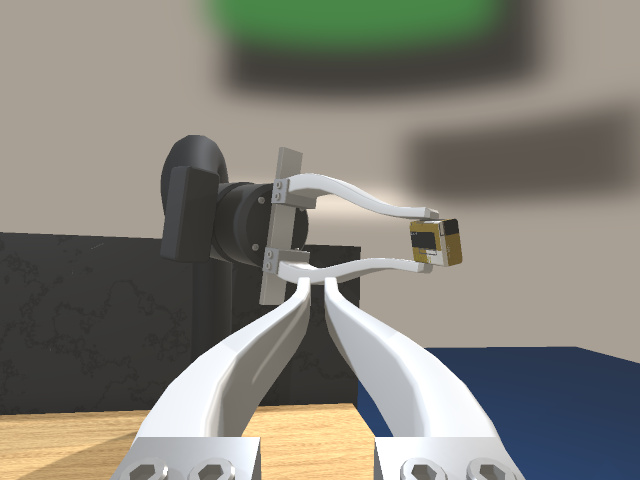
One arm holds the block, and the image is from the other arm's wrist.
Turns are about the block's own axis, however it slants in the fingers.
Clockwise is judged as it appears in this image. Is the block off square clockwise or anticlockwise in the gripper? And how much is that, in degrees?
17° anticlockwise
